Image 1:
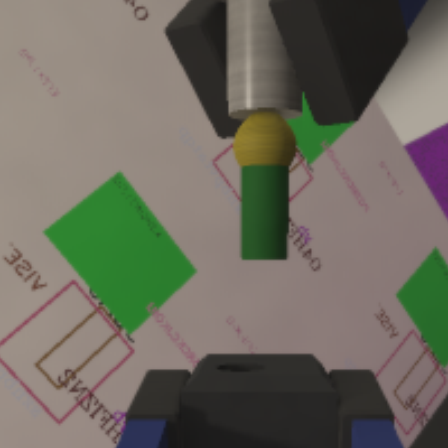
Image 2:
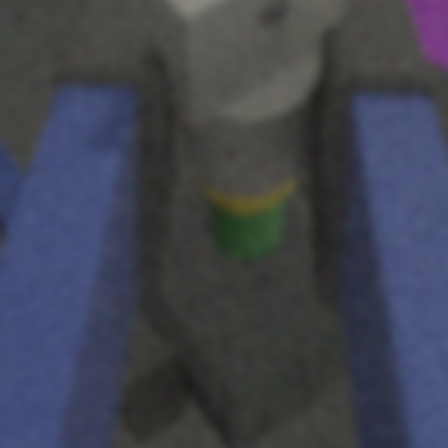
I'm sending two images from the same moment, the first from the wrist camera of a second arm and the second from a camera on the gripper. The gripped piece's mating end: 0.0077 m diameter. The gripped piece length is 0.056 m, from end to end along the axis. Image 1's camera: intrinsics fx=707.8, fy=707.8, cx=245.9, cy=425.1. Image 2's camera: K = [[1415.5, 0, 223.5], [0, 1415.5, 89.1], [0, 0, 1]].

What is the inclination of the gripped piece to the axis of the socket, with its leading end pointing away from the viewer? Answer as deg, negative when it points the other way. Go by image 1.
0

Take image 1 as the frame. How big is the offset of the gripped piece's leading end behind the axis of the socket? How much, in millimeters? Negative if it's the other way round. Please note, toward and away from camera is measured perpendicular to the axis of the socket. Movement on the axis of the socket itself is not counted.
4.9

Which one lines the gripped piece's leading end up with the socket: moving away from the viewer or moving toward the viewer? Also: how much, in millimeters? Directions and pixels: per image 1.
Toward, 4.9 mm

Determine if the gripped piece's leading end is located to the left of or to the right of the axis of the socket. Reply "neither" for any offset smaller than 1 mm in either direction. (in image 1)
Right

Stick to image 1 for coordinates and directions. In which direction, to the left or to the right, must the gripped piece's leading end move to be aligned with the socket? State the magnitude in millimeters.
Left, 3.9 mm
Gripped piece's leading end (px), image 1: (264, 259)
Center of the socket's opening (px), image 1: (240, 367)
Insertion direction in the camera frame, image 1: [0.00, 0.97, 0.24]
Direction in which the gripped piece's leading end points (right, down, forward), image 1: [0.00, 0.97, 0.25]
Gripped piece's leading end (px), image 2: (244, 227)
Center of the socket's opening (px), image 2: (245, 229)
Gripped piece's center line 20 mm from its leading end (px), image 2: (246, 149)
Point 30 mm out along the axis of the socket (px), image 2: (248, 121)
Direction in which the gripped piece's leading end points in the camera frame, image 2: [0.01, 0.45, 0.89]
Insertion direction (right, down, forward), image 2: [0.00, 0.45, 0.89]
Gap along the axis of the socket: 17.1 mm
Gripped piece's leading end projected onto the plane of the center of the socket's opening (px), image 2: (243, 280)
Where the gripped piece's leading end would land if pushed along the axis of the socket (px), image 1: (264, 362)
